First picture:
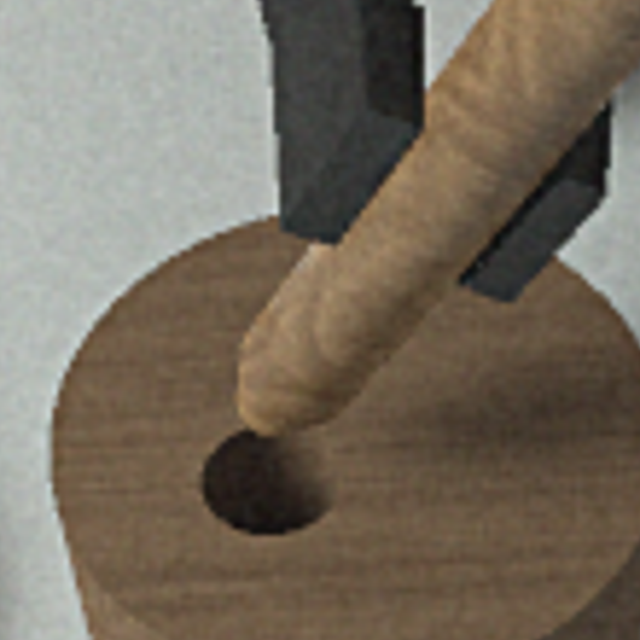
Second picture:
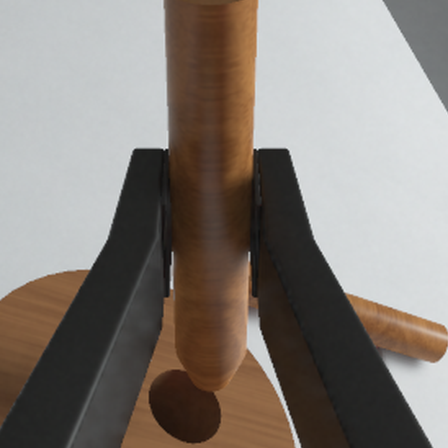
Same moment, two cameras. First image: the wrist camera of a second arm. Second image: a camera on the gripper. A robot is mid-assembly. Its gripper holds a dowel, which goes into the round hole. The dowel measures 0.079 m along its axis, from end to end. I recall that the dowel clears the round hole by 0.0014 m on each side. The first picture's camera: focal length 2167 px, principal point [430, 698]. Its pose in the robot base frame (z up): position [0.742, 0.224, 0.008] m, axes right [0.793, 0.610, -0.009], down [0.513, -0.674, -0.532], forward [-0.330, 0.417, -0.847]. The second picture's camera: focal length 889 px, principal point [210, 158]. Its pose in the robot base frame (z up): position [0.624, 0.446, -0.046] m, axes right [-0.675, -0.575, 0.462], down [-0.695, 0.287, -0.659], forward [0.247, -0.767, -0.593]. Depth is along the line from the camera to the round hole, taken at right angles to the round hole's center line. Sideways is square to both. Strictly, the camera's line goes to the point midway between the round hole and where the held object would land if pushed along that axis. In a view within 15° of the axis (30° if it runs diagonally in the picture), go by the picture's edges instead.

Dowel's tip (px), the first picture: [268, 407]
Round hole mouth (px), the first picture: [271, 479]
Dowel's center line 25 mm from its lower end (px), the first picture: [370, 278]
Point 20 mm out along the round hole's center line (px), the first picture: [257, 359]
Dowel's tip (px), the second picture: [210, 375]
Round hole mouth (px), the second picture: [185, 405]
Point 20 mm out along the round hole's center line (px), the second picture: [234, 350]
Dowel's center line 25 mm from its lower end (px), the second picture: [210, 276]
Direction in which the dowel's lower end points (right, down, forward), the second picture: [0.00, 0.81, 0.58]
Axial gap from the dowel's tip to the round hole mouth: 12 mm
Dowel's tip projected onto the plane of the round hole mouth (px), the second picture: [182, 406]
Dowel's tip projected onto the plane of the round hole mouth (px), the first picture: [276, 475]

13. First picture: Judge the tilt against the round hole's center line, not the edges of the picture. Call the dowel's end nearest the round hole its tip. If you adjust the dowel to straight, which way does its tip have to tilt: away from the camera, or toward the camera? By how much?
Toward the camera, 10 degrees

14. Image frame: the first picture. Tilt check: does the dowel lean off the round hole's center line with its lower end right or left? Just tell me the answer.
Left

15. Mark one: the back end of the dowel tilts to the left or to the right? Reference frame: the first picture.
right

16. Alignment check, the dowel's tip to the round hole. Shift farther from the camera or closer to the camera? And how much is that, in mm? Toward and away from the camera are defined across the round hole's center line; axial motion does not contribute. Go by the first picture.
0 mm

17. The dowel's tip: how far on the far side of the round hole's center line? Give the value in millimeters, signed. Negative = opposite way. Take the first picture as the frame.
0

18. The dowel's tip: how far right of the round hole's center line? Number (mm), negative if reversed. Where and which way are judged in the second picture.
0
